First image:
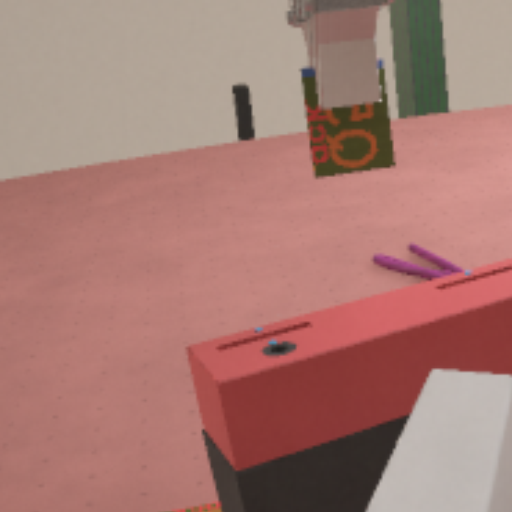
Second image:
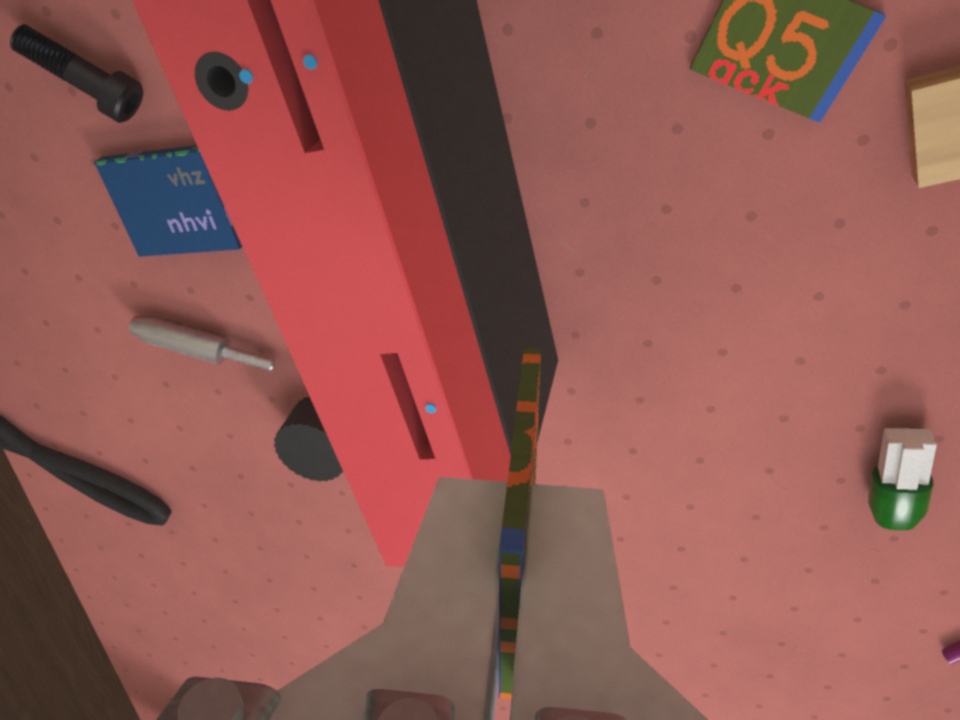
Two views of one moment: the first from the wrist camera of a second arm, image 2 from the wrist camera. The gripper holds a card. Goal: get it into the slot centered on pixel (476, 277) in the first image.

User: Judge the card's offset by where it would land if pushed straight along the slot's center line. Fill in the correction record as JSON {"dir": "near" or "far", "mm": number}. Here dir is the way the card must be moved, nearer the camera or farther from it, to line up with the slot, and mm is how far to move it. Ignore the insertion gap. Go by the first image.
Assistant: {"dir": "near", "mm": 21}

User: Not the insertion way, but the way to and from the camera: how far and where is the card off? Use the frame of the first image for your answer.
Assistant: 21 mm too far from the camera

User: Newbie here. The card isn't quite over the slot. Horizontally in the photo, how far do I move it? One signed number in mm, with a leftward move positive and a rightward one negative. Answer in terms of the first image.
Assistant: -32 mm

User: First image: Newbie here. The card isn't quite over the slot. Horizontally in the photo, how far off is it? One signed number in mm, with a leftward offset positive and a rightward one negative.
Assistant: +32 mm

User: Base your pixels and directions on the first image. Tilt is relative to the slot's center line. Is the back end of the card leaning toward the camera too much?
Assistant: No

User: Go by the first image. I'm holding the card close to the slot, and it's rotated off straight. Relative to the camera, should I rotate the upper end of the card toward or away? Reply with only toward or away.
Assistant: toward
